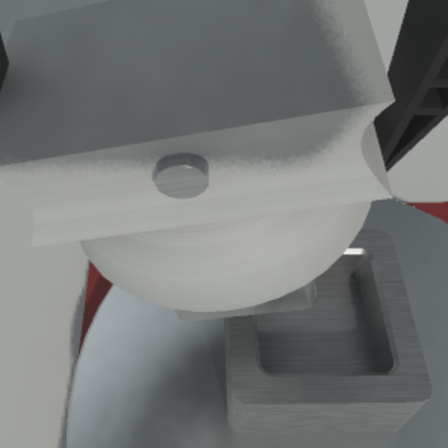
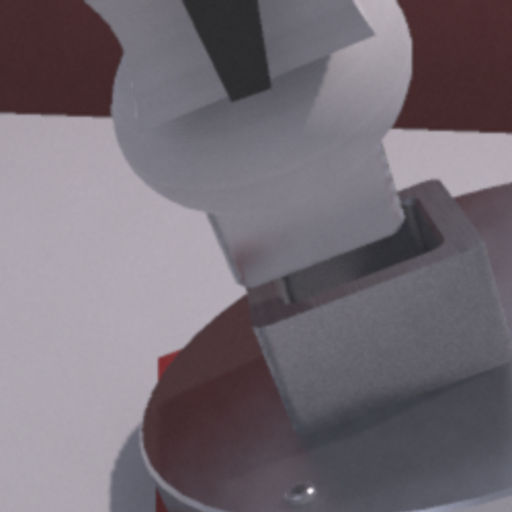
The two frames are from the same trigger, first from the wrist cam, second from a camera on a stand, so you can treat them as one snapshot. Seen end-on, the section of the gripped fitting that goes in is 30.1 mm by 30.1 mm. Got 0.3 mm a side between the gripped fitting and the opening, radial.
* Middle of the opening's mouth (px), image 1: (319,307)
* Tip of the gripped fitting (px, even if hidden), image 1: (243,255)
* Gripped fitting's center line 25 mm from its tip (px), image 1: (220,192)
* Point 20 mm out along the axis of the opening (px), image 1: (334,267)
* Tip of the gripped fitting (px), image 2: (308,217)
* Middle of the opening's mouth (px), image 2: (351,248)
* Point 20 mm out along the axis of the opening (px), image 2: (318,152)
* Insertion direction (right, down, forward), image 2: [0.37, 0.80, 0.48]
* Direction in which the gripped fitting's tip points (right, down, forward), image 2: [0.35, 0.65, 0.67]
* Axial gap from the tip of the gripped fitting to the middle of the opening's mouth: 15.2 mm
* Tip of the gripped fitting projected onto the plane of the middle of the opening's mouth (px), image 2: (335,293)
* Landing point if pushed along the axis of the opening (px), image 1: (239,286)

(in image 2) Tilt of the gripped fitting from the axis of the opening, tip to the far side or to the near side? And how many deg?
14° to the far side

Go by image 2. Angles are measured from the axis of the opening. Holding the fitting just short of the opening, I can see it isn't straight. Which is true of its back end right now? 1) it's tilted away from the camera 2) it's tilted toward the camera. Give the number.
2

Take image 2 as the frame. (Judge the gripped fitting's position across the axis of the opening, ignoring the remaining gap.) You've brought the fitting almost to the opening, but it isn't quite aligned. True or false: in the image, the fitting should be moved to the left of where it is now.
False

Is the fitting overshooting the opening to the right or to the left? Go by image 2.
left

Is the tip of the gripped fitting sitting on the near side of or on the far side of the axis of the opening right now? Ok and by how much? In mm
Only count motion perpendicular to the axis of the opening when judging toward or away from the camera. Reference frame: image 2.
19.0 mm to the near side

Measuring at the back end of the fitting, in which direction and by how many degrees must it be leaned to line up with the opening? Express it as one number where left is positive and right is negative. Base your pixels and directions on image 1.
-13°

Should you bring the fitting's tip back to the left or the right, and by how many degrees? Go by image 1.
The left, 13°
